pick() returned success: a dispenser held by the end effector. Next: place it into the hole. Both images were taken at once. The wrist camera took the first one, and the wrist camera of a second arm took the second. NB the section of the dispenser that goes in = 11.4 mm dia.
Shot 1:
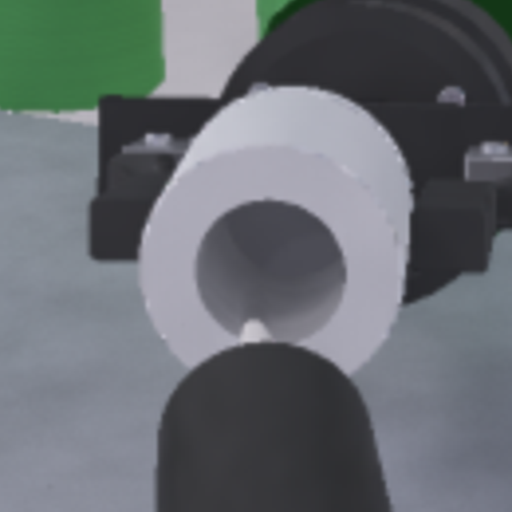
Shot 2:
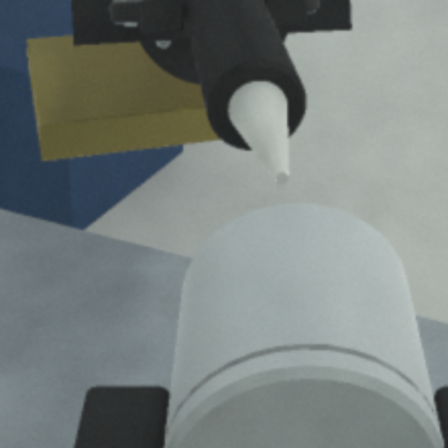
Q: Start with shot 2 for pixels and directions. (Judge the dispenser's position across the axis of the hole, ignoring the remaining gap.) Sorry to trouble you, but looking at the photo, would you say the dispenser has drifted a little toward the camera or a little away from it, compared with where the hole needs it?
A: toward
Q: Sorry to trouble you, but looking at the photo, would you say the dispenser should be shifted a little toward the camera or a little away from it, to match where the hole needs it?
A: away
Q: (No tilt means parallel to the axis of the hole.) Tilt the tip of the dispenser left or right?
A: Left
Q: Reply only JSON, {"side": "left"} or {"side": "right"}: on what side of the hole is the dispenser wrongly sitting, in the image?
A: {"side": "left"}
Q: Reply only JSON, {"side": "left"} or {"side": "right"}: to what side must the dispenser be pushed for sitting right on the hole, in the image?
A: {"side": "right"}
